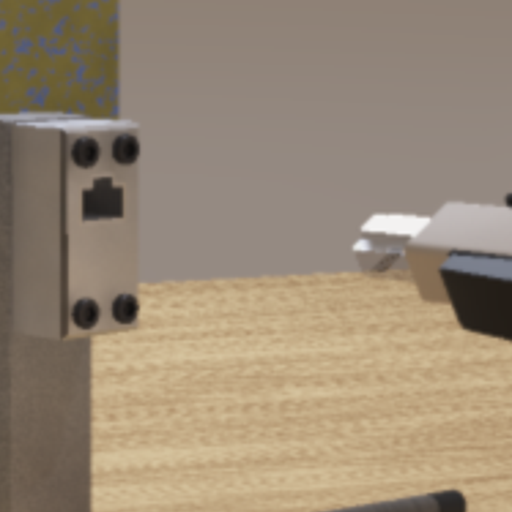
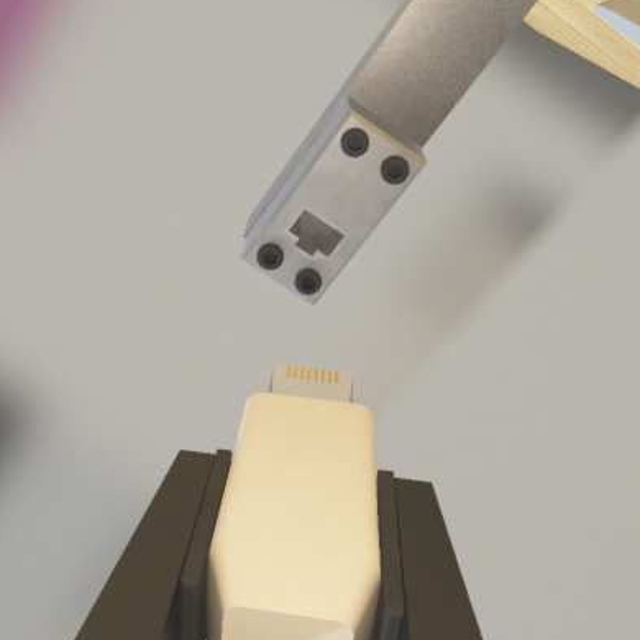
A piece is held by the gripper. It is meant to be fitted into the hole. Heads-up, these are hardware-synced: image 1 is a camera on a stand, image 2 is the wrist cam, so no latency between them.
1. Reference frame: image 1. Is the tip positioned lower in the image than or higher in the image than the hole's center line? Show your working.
Tip at [375, 245], hole at [102, 203]
Gap along the axis ≈ 78.2 mm
Pushed straight in, it lands at [108, 216]
Its miss has a component of 12.6 px down in the image
Scale that way ≈ 4.64 px/mm
Offset = 12.6 / 4.64 = 2.7 mm
=> Lower
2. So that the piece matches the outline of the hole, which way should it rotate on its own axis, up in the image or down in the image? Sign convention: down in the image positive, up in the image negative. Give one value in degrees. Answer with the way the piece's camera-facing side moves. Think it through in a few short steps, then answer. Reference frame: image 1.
Across its tip, its midline runs from [368, 226] to [382, 263]
Matched to the hole, that would run from [375, 222] to [374, 267]
So it's rolled about 30° down in the image
=> -30
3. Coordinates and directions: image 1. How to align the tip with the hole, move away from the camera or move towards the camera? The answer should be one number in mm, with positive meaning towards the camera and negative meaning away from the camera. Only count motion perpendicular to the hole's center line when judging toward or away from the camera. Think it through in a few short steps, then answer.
Image 1: tip at [375, 245], hole at [102, 203]
Image 2: tip at [311, 386], hole at [316, 233]
Let g be the gap along the axis, d the offset away from image 1's camera, and s the offset downward in image 1
s ≈ 2.7 mm
In image 1 it looks 53.2 mm out along the axis: 0.66 g + 0.75 d = 53.2
In image 2 it looks 22.8 mm out along the axis: 0.33 g - 0.62 d - 0.71 s = 22.8
Solving: g = 78.5 mm, d = 1.9 mm
=> +1.9
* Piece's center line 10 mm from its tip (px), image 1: [415, 249]
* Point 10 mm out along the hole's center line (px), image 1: [133, 206]
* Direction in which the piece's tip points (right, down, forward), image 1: [-0.64, -0.16, 0.75]
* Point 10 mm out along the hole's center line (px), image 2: [316, 247]
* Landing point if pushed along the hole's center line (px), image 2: [318, 220]
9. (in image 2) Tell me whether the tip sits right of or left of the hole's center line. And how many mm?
0.3 mm right
